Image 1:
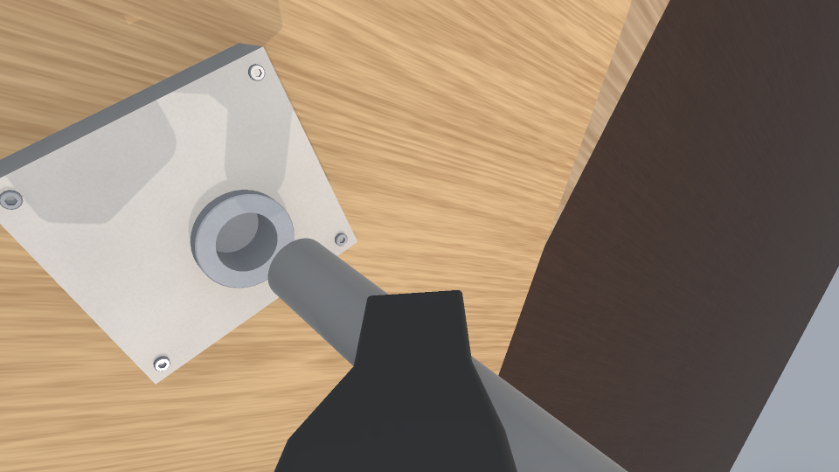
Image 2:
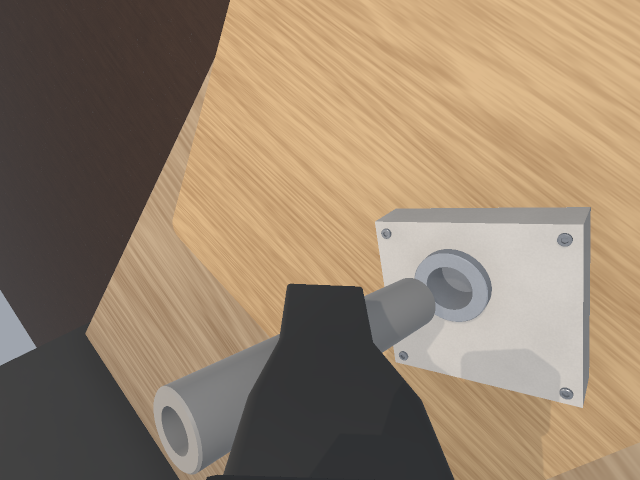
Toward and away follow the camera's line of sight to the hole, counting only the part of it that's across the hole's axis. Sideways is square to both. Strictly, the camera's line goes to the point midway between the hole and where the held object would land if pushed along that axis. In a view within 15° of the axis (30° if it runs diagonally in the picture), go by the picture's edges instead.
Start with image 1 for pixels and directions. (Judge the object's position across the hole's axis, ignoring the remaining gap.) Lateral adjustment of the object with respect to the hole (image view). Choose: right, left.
Left
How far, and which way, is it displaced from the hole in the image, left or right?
6.8 mm right
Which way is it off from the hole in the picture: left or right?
Right
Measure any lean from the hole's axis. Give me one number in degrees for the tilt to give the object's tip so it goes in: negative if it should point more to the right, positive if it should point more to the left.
-7.4°
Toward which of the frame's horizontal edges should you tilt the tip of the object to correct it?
Toward the bottom edge
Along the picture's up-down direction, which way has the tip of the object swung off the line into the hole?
Upward
